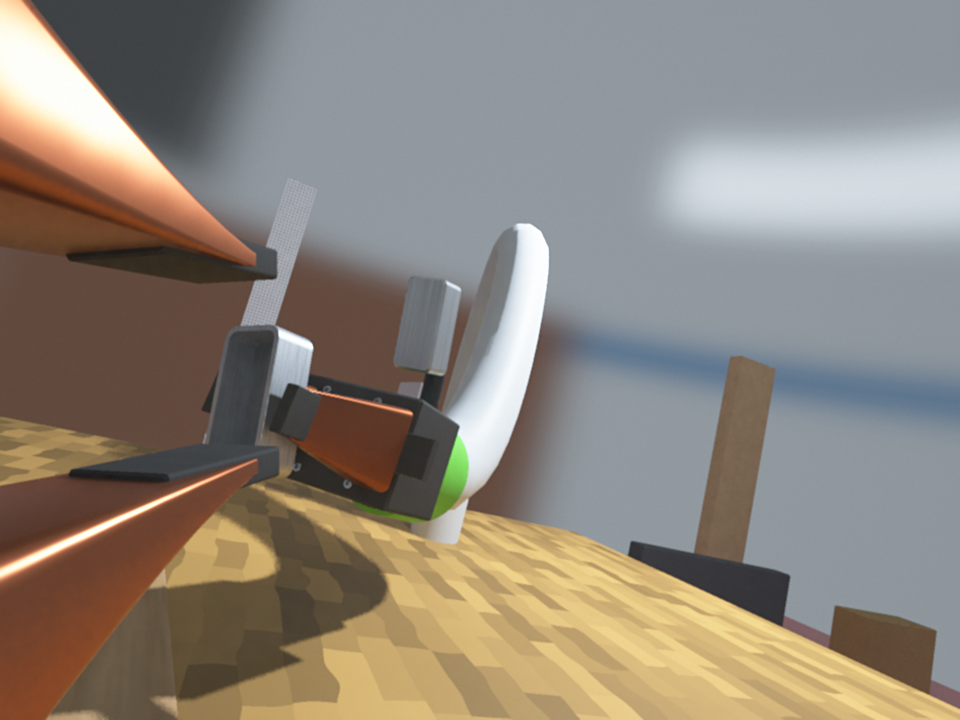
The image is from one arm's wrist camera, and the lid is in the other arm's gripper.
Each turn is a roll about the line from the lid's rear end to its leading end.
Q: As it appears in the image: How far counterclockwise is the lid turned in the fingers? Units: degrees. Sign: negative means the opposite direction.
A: +10
